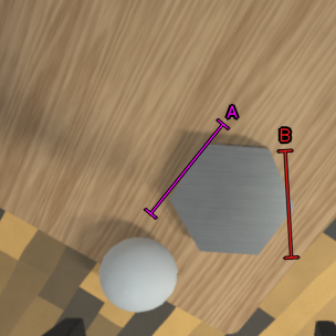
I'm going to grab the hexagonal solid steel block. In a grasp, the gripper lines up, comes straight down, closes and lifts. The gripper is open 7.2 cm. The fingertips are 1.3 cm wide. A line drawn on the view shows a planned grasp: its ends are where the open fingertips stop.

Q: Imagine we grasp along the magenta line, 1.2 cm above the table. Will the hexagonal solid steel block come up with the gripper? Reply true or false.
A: false
